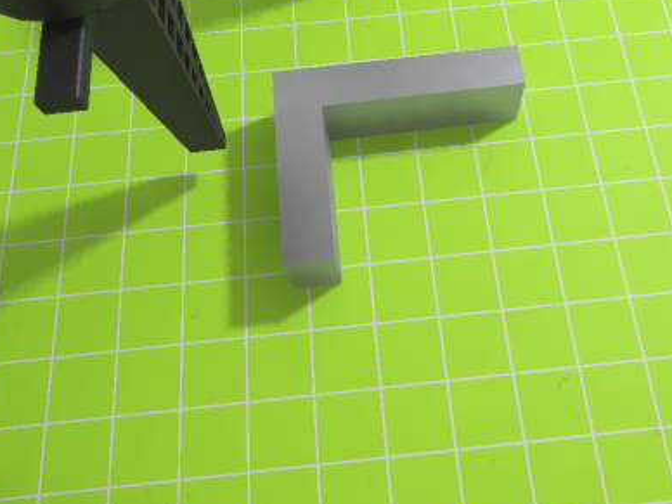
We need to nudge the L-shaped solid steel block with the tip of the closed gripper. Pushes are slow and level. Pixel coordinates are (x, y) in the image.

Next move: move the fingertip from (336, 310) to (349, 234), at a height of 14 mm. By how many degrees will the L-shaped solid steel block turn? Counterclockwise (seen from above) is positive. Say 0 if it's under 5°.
0
